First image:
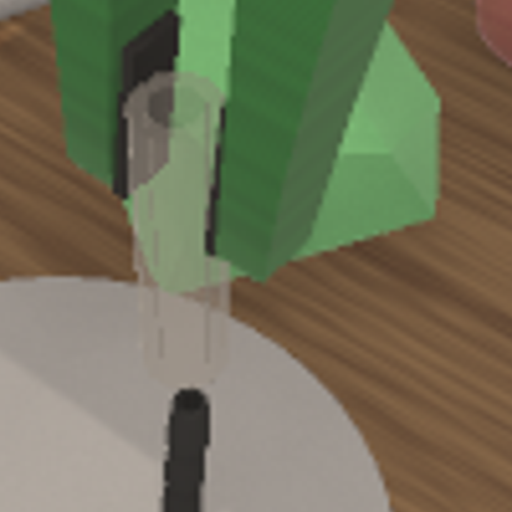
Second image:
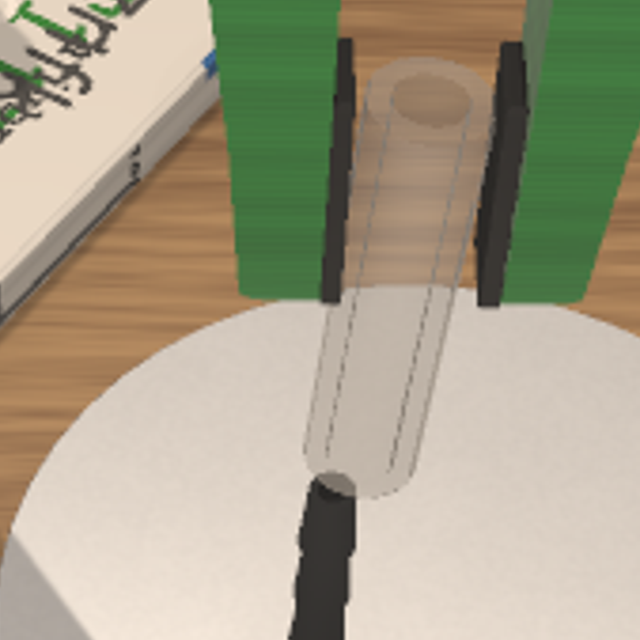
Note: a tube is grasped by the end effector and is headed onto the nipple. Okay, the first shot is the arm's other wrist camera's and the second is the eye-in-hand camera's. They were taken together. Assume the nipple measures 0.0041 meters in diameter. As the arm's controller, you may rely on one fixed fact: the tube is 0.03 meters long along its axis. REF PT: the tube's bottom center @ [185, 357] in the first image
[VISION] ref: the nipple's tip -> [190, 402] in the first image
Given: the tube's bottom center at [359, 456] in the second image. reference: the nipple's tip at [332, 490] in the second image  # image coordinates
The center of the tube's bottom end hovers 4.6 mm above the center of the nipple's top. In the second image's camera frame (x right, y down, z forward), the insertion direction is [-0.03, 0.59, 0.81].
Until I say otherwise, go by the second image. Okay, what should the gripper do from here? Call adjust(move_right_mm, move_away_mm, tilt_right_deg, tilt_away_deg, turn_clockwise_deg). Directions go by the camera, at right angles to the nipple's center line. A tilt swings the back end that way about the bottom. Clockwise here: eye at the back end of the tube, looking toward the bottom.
adjust(-1.5, 0.6, -3, -3, 0)
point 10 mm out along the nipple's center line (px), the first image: [196, 332]
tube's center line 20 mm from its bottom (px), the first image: [179, 202]
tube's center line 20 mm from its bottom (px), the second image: [404, 236]
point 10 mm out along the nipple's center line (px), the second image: [343, 394]
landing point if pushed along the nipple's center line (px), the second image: [354, 499]
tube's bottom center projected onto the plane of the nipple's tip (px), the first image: [183, 388]
